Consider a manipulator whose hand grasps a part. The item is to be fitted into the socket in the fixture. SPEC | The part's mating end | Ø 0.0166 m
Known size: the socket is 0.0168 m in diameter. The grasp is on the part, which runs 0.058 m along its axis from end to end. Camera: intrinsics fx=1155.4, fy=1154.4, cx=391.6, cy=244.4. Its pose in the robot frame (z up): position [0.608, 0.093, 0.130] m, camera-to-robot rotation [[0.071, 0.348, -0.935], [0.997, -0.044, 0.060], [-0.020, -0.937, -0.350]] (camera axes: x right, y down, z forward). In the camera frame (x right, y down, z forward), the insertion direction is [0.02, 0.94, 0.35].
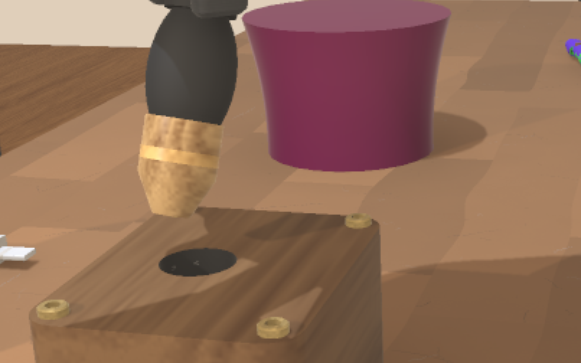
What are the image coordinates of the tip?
x=171, y=215
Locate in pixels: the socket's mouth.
x=197, y=261
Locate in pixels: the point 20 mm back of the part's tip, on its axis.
x=184, y=121
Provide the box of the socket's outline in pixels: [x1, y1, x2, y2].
[158, 248, 237, 276]
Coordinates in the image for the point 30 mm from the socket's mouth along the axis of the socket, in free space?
x=186, y=126
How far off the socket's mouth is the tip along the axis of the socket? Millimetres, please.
10.5 mm
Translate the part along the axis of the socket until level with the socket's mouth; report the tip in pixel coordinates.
x=175, y=260
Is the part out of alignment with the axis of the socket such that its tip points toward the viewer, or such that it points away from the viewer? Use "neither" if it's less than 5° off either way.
toward
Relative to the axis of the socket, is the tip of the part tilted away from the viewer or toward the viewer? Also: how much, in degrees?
toward, 14.7°
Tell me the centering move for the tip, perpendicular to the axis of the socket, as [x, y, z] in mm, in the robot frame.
[1.1, 4.9, 0.0]
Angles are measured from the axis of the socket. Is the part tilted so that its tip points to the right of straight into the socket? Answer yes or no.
no
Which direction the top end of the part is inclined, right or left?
It is inclined to the right.
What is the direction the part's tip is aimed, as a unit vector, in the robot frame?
[0.27, -0.19, -0.94]
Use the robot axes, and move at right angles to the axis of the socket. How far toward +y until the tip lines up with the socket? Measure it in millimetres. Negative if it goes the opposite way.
4.9
